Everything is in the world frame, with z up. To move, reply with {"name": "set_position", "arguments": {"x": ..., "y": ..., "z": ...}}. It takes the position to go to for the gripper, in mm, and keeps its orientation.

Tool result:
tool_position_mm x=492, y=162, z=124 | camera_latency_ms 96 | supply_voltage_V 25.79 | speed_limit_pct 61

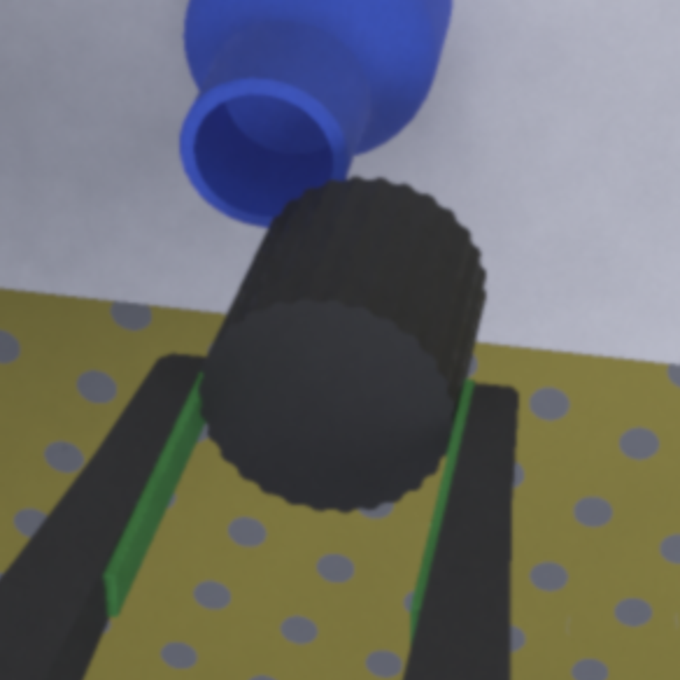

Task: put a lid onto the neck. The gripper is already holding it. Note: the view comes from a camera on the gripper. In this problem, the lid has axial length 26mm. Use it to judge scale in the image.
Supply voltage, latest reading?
25.79 V

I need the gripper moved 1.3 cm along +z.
{"name": "set_position", "arguments": {"x": 492, "y": 162, "z": 137}}

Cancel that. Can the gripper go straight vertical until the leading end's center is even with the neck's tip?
{"name": "set_position", "arguments": {"x": 492, "y": 162, "z": 114}}
